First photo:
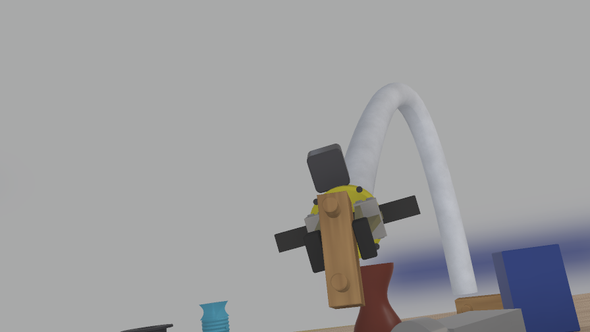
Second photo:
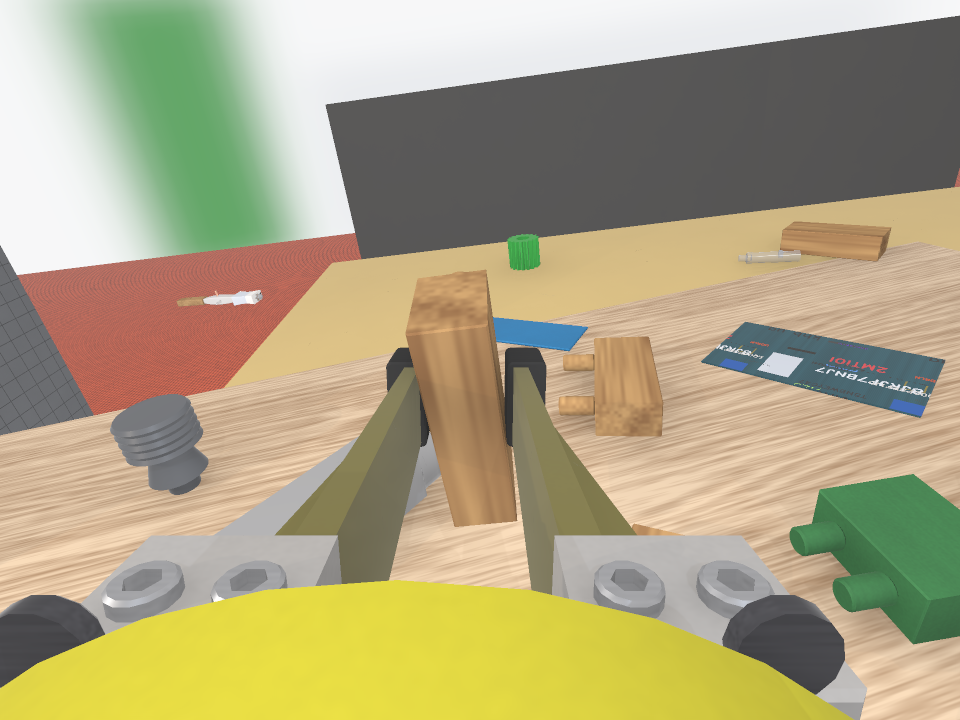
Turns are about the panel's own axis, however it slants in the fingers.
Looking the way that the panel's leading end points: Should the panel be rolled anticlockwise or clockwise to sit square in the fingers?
clockwise
